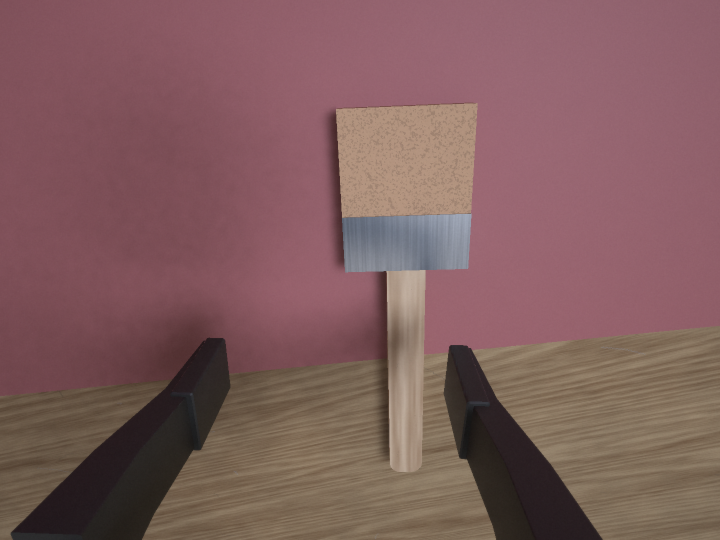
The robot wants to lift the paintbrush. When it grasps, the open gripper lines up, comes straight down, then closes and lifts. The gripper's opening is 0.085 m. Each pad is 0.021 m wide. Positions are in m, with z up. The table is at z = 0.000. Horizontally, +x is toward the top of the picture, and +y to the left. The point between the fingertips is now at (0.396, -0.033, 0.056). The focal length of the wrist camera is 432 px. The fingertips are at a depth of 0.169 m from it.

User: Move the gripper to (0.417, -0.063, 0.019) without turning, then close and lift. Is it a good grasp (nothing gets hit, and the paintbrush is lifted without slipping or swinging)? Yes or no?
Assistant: No
